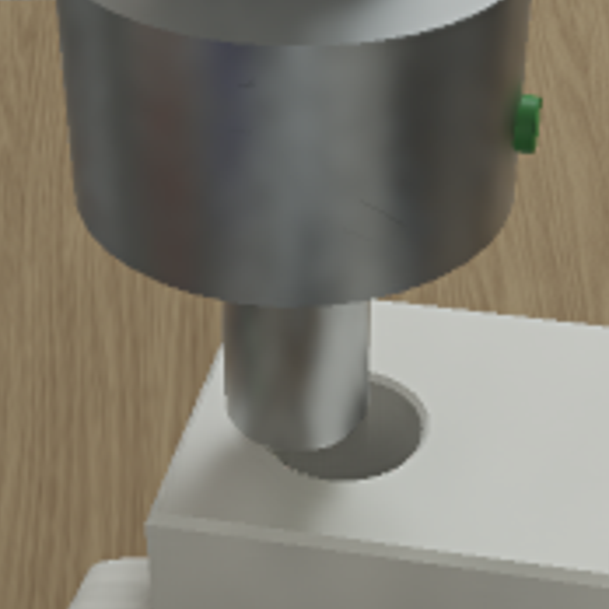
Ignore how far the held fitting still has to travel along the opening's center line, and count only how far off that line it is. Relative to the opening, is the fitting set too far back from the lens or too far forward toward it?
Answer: Too far forward toward the lens, 2.4 mm.

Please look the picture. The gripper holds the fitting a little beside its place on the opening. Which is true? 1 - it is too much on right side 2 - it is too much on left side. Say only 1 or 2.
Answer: 2
